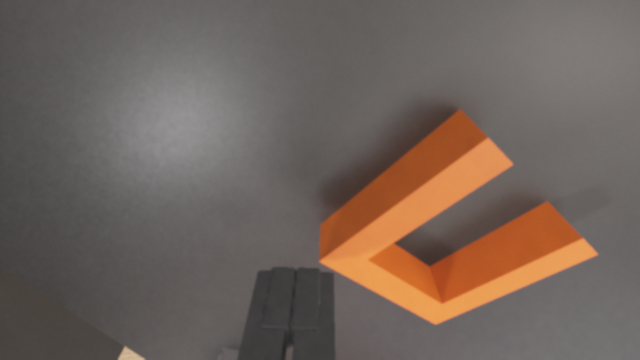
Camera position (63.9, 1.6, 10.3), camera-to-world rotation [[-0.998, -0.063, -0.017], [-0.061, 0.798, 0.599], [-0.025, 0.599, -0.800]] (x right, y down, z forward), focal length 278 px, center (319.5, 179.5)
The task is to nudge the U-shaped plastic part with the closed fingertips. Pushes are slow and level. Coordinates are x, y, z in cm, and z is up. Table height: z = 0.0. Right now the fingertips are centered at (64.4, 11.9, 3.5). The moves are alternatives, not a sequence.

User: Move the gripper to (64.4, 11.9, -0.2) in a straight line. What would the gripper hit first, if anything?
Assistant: The U-shaped plastic part

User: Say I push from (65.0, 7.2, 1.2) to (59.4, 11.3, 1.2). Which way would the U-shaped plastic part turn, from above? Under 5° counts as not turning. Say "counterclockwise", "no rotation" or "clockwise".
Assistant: no rotation

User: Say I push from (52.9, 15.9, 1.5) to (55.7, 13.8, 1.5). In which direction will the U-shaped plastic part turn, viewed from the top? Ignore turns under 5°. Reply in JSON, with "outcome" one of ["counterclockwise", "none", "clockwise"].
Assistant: {"outcome": "none"}

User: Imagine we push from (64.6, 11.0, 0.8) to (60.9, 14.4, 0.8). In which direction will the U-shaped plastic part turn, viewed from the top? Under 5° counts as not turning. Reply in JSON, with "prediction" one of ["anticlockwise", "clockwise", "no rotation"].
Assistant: {"prediction": "anticlockwise"}

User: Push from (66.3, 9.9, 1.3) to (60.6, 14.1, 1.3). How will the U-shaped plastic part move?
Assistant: It slides, and turns counterclockwise by about 25° (seen from above).

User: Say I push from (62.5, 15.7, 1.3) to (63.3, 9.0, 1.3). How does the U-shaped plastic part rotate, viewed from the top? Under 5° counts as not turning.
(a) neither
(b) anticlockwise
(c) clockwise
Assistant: c

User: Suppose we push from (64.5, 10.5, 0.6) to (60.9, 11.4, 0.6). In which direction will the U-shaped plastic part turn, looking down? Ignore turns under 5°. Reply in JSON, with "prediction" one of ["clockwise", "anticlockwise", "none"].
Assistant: {"prediction": "none"}

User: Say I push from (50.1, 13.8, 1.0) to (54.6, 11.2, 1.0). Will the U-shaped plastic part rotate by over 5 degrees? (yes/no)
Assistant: yes

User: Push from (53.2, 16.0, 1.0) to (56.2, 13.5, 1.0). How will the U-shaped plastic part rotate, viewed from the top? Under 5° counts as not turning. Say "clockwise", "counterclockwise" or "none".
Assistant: none

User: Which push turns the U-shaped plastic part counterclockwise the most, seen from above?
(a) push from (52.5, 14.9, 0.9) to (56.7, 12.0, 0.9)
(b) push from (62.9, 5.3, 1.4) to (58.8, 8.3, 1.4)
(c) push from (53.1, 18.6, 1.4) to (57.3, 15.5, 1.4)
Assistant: (a)
